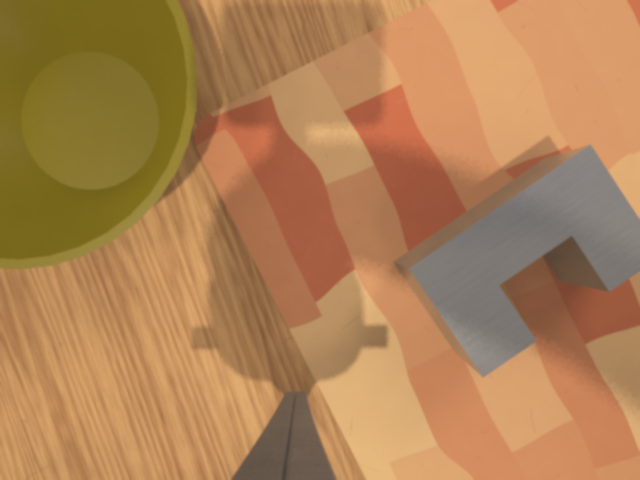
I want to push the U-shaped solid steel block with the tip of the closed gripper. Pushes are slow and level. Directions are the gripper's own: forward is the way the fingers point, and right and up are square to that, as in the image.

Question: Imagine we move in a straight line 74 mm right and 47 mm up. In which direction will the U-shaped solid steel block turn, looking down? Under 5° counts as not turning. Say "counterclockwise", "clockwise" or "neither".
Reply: neither
